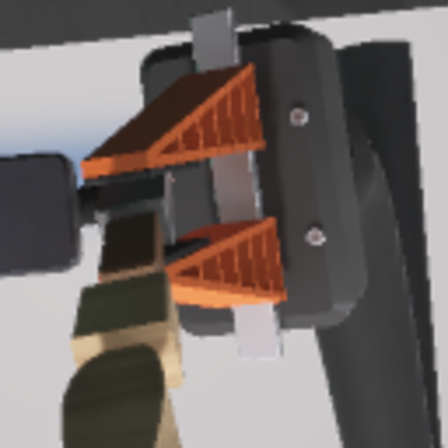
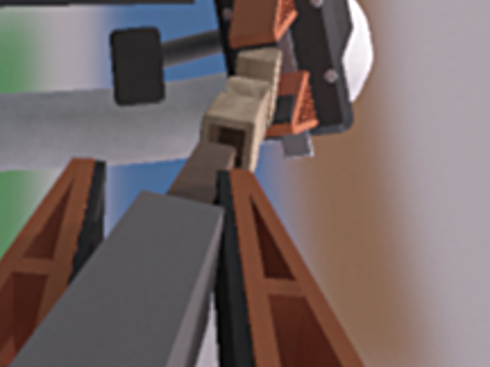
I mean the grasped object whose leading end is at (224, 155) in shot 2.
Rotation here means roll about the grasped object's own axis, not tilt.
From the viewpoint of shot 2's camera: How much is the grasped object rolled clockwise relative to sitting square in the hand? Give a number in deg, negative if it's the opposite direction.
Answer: 18
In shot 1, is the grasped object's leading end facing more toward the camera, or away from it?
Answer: away
